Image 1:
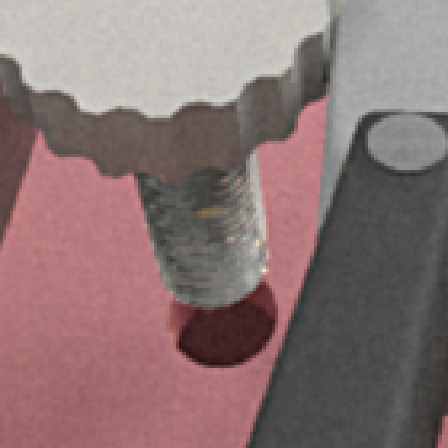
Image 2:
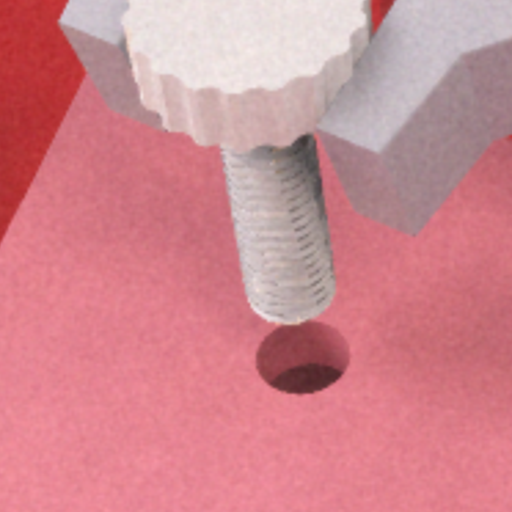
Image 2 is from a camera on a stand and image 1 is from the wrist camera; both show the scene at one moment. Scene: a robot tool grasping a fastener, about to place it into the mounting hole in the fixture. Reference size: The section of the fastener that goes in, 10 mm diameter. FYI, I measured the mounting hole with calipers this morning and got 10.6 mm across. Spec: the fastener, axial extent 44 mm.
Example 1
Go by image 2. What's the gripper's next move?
It's lined up and straight, so slide it straight in.
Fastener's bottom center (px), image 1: (213, 259)
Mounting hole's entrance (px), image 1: (223, 315)
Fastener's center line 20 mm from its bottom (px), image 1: (193, 146)
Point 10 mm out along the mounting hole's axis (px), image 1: (214, 270)
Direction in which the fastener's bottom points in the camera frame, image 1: [-0.04, 0.59, 0.80]
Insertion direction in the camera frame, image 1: [-0.04, 0.59, 0.81]
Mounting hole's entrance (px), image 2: (303, 357)
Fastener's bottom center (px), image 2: (291, 291)
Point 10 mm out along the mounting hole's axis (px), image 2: (294, 300)
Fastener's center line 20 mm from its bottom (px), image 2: (272, 168)
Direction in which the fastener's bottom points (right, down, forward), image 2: [0.01, 0.63, 0.78]
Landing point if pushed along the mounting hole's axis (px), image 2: (301, 358)
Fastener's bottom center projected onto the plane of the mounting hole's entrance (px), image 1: (223, 313)
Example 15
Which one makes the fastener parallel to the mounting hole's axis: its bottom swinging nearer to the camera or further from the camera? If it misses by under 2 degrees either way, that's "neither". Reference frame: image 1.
neither
